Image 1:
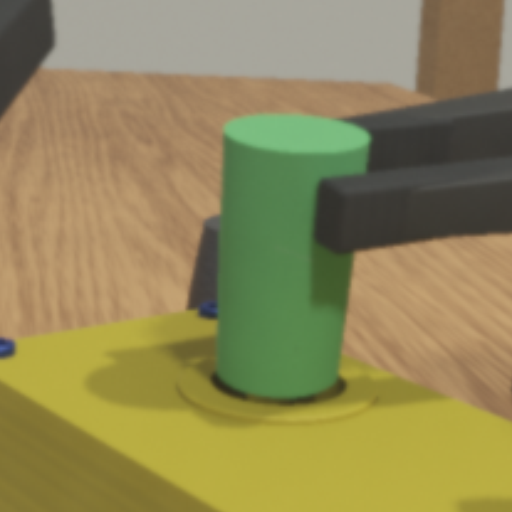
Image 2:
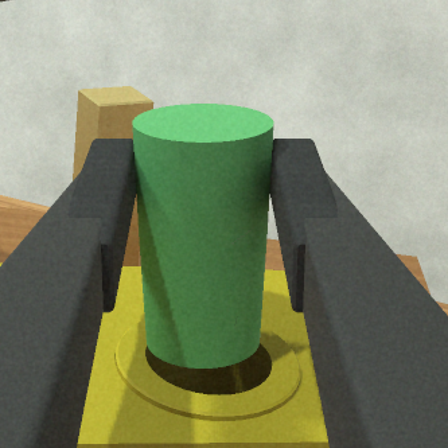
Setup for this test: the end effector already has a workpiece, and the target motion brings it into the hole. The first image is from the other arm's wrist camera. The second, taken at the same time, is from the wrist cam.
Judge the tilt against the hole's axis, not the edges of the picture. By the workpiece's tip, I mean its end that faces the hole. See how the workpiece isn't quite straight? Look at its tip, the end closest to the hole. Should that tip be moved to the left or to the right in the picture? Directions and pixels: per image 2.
Left
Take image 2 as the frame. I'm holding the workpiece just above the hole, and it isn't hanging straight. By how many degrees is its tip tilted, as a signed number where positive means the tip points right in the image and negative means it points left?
6°
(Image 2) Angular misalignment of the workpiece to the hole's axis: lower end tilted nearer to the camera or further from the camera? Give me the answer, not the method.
Nearer
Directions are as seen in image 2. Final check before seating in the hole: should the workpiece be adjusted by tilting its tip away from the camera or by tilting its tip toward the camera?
It should be adjusted by tilting its tip 3° away from the camera.
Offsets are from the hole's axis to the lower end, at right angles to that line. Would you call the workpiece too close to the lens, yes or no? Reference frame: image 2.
No
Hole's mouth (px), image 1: [279, 381]
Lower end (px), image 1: [277, 368]
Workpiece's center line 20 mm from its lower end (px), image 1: [287, 250]
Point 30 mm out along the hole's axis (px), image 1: [292, 197]
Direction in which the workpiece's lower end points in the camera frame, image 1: [-0.09, 0.98, 0.15]
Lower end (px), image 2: [203, 339]
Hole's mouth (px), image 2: [208, 356]
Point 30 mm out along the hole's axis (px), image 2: [229, 199]
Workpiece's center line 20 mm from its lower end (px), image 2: [203, 232]
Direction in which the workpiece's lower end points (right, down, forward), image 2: [0.00, 0.95, 0.31]
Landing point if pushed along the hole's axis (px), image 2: [201, 352]
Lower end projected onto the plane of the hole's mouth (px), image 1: [276, 384]
